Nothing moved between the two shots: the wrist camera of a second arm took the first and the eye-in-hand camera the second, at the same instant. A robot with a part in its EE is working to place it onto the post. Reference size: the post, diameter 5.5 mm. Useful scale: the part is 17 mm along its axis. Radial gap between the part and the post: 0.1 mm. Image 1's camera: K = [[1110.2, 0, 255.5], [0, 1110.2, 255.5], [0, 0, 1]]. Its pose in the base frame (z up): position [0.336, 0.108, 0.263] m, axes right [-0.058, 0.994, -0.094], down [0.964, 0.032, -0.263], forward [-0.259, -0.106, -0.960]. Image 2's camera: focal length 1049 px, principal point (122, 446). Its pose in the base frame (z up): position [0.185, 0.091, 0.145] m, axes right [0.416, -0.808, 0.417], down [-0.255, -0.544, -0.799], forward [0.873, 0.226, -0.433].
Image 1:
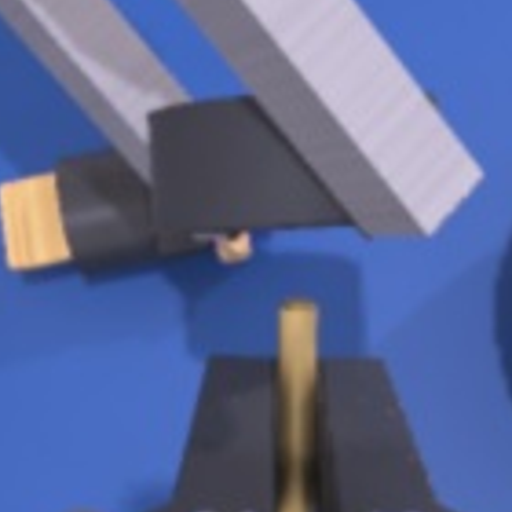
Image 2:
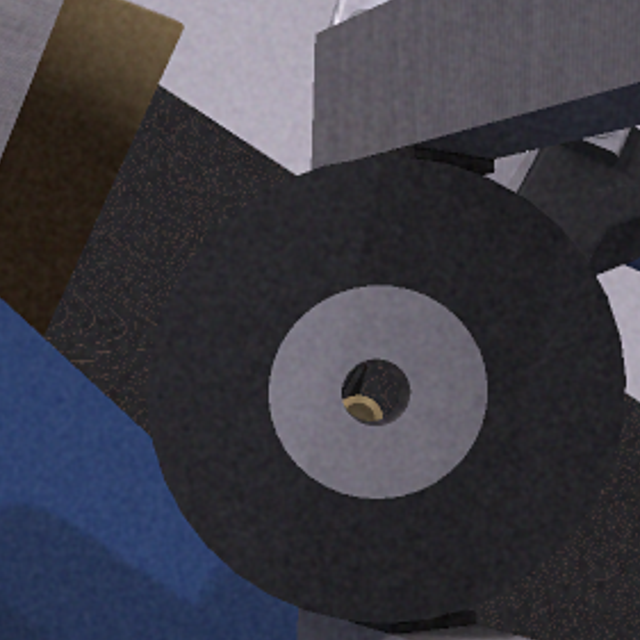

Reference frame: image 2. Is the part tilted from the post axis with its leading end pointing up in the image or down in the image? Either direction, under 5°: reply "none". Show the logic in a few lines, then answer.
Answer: Leading end at (370, 392)
10 mm back along its center line: (373, 392)
If it were straight, that would be at (373, 375)
The difference has a component of 17.3 px down in the image
At about 10.6 px/mm, that's 17.3 / 10.6 = 1.6 mm
Its rear end leans asin(1.6 / 10) = 9° that way, so its leading end points up in the image
Final answer: up

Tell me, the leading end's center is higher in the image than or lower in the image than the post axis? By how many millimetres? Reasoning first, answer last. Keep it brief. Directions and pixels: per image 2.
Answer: Leading end at (370, 392), post at (358, 418)
Gap along the axis ≈ 10.7 mm
Pushed straight on, it lands at (367, 408)
Its miss has a component of 10.0 px up in the image
Scale that way ≈ 8.81 px/mm
Offset = 10.0 / 8.81 = 1.1 mm
Final answer: higher, 1.1 mm

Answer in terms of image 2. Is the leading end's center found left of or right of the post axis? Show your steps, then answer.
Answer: Leading end at (370, 392), post at (358, 418)
Gap along the axis ≈ 10.7 mm
Pushed straight on, it lands at (367, 408)
Its miss has a component of 9.2 px right
Scale that way ≈ 9.13 px/mm
Offset = 9.2 / 9.13 = 1.0 mm
Final answer: right
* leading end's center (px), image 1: (297, 228)
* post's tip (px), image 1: (298, 300)
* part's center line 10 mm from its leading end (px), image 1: (293, 156)
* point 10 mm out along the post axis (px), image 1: (299, 231)
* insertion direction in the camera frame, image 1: [-0.01, 0.98, 0.18]
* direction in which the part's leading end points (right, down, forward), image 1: [0.06, 1.00, 0.03]
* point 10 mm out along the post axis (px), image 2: (360, 404)
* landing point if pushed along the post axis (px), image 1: (296, 302)
